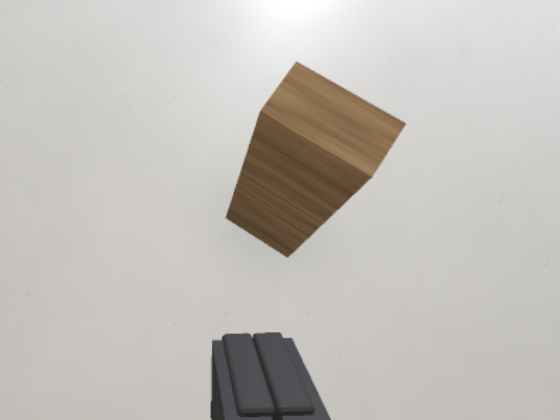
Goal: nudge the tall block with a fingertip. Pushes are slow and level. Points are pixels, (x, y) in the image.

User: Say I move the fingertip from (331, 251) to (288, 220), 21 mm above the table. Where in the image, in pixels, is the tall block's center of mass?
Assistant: (290, 183)

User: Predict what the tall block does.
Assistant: It slides along with almost no turn.
